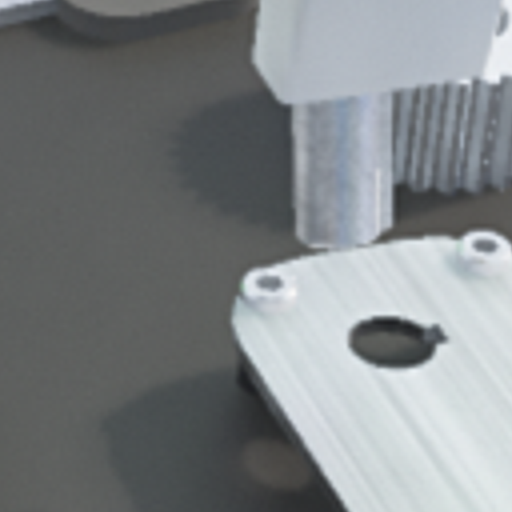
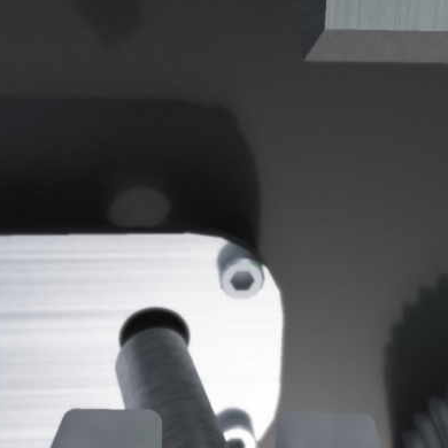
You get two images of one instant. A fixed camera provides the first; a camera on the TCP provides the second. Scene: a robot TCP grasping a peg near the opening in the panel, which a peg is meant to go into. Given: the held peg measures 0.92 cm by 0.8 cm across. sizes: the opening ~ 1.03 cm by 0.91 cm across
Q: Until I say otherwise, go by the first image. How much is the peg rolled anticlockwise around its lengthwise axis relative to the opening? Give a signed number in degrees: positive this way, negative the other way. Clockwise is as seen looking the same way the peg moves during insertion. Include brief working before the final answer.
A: Across its leading end, its midline runs from [296, 242] to [378, 227]
Matched to the opening, that would run from [296, 242] to [378, 227]
So it's rolled about 0°
=> 0

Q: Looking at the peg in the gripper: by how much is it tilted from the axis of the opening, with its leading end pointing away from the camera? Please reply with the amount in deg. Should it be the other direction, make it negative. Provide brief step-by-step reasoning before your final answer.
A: If it were straight, the peg would be seen about 57° from end-on
It's seen about 68° from end-on
Its back end leans 68 - 57 = 11° further from the camera, so its leading end points nearer to the camera
=> -11

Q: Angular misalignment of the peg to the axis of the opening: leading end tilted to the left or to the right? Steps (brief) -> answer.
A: Leading end at [337, 235]
10 mm back along its center line: [335, 133]
If it were straight, that would be at [347, 144]
The difference has a component of 13.2 px to the left
At about 10.81 px/mm, that's 13.2 / 10.81 = 1.2 mm
Its back end leans asin(1.2 / 10) = 7° that way, so its leading end points to the right
=> Right

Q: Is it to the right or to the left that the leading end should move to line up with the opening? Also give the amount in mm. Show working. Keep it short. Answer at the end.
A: Leading end at [337, 235], opening at [391, 342]
Gap along the axis ≈ 14.1 mm
Pushed straight in, it lands at [324, 355]
Its miss has a component of 65.3 px to the left
Scale that way ≈ 10.14 px/mm
Offset = 65.3 / 10.14 = 6.4 mm
=> Right, 6.4 mm

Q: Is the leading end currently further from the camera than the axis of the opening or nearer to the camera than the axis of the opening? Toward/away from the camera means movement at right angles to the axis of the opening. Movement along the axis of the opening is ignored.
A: Nearer

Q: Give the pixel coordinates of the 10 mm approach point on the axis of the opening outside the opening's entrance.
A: [402, 258]

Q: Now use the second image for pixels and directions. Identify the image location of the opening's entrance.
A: [154, 338]

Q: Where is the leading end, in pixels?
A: [151, 359]

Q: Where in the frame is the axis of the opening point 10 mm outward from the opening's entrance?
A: [152, 391]

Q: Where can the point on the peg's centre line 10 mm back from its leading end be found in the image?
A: [172, 421]

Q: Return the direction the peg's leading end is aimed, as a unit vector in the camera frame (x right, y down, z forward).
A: [-0.33, -0.23, 0.91]

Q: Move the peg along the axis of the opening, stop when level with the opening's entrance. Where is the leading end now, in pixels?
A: [155, 286]
